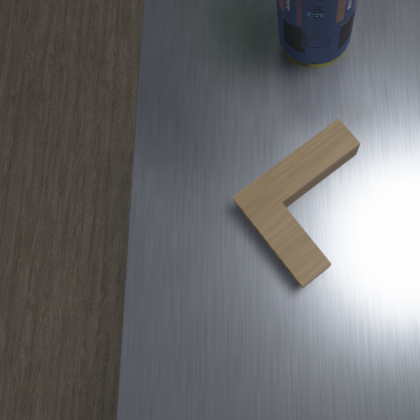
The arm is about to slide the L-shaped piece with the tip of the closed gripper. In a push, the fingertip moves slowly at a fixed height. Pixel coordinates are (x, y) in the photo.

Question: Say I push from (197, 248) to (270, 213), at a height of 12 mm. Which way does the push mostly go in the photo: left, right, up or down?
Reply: right

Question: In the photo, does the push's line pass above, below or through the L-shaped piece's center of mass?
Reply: Through it

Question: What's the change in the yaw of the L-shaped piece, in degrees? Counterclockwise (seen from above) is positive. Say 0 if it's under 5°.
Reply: 0
